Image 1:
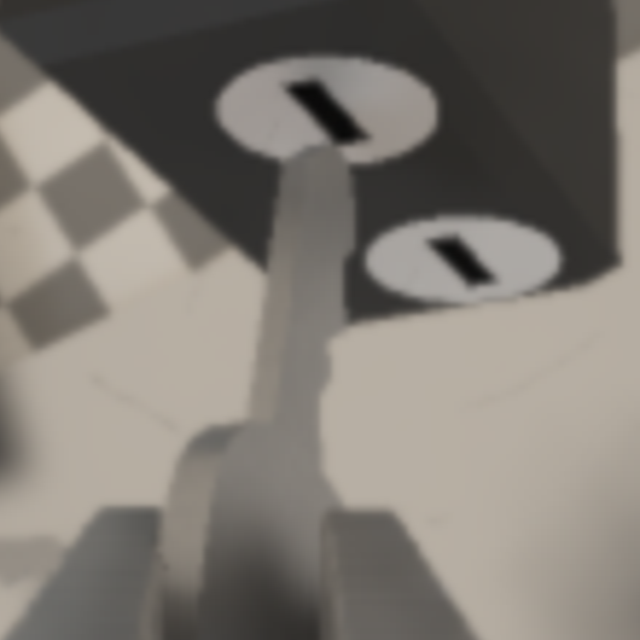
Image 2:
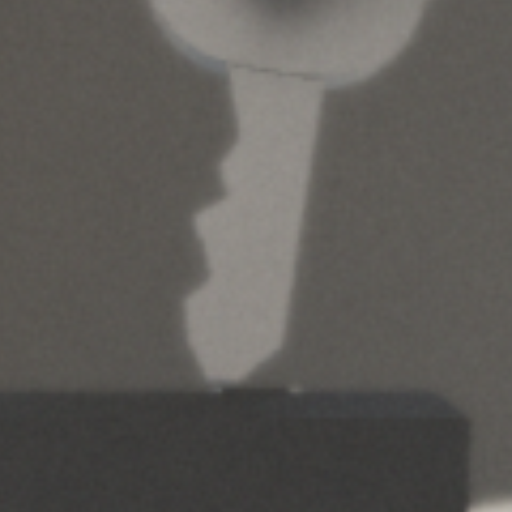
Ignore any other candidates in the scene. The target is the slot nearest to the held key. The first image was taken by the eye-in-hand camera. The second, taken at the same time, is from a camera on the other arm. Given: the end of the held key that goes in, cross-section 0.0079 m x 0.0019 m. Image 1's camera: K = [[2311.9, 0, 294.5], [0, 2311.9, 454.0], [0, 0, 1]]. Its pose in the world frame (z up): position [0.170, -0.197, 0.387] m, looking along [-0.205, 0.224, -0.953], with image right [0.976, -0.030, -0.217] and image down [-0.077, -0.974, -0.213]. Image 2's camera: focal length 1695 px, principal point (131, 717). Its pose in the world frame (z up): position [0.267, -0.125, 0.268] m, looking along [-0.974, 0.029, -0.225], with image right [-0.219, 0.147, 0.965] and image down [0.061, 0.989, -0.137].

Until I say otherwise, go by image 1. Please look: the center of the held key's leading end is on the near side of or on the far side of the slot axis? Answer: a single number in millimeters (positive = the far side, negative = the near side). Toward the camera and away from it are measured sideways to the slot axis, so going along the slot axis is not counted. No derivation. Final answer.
2.2
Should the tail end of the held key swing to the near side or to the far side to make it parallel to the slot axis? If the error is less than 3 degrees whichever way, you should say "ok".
far side
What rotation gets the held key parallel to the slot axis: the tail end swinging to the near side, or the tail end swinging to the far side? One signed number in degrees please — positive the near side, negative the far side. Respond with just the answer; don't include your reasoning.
-8
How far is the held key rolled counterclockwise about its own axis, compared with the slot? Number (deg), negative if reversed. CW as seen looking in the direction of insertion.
0
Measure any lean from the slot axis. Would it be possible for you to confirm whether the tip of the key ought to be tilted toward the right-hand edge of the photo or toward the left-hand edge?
It ought to be tilted toward the left-hand edge.
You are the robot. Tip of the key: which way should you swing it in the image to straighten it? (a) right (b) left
b
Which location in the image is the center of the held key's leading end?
(328, 154)
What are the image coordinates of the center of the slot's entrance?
(327, 112)
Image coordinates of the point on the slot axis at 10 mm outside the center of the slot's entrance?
(323, 255)
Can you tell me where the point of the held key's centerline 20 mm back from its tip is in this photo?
(292, 426)
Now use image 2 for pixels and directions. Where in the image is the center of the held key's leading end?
(221, 380)
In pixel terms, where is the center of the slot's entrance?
(249, 403)
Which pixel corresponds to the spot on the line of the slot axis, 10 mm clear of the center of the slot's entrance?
(249, 264)
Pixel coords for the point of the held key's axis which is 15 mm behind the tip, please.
(253, 176)
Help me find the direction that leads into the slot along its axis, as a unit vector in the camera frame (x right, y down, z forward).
[0.00, 1.00, 0.03]
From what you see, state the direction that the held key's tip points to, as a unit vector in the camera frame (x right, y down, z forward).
[-0.16, 0.99, 0.01]
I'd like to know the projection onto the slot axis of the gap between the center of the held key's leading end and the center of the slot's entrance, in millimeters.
1.8
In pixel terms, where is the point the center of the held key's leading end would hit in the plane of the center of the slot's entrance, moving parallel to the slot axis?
(221, 405)
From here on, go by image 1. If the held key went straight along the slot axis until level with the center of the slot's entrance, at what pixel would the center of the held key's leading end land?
(328, 129)
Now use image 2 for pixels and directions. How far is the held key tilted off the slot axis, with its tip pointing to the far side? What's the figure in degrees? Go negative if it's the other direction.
-2
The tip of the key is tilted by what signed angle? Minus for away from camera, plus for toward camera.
+2°
